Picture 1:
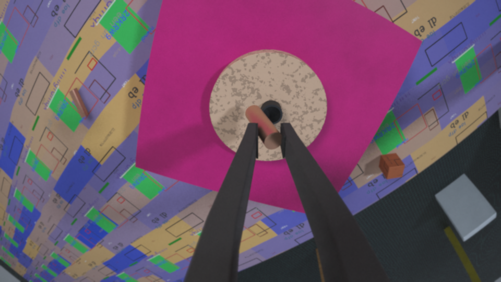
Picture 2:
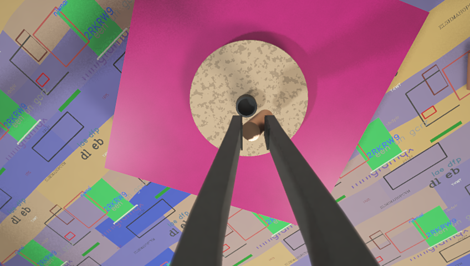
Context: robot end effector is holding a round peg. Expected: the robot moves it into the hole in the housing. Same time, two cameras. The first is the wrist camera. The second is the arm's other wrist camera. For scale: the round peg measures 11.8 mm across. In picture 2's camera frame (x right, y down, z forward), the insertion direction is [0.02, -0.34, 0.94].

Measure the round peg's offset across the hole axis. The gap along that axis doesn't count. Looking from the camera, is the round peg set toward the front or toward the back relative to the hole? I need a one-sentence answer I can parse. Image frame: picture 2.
It is set toward the back.
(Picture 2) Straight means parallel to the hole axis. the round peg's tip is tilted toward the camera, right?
no
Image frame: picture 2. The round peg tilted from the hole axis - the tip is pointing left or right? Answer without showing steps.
Right
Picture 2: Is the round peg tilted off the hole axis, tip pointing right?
Yes
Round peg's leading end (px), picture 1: (253, 112)
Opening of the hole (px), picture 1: (271, 114)
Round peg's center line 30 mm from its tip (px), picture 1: (268, 133)
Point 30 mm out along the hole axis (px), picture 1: (274, 134)
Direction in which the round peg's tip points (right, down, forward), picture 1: [-0.30, -0.52, 0.80]
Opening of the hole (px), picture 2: (246, 107)
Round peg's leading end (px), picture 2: (265, 117)
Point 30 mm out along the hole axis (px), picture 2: (247, 118)
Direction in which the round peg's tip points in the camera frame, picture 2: [0.34, -0.27, 0.90]
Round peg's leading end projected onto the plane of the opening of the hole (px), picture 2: (264, 114)
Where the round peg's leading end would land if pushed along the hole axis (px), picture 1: (253, 108)
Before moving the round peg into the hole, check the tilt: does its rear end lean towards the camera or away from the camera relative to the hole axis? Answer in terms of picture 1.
Away
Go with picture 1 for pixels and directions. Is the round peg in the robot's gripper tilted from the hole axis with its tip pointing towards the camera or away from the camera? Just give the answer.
Towards
